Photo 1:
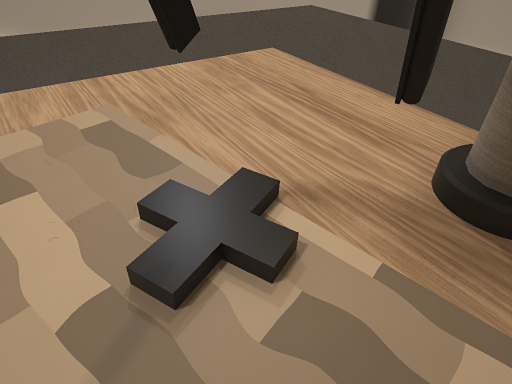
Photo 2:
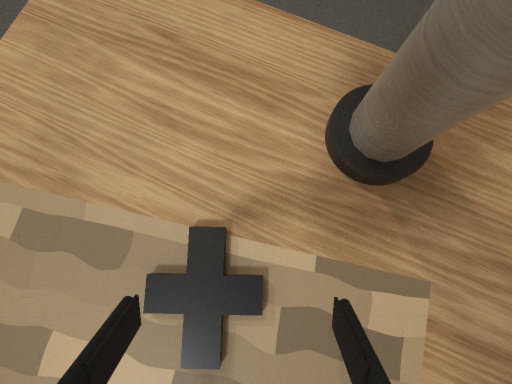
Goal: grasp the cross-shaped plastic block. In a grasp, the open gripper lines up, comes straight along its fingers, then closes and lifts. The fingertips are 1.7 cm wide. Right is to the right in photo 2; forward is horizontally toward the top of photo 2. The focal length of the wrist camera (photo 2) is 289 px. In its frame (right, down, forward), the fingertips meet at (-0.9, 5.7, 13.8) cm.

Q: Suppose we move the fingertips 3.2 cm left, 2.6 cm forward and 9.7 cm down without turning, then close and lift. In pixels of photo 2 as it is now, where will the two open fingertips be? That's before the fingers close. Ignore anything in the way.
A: (150, 252) and (262, 253)

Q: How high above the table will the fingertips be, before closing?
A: 0.9 cm

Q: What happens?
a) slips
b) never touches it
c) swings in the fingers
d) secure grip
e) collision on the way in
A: d
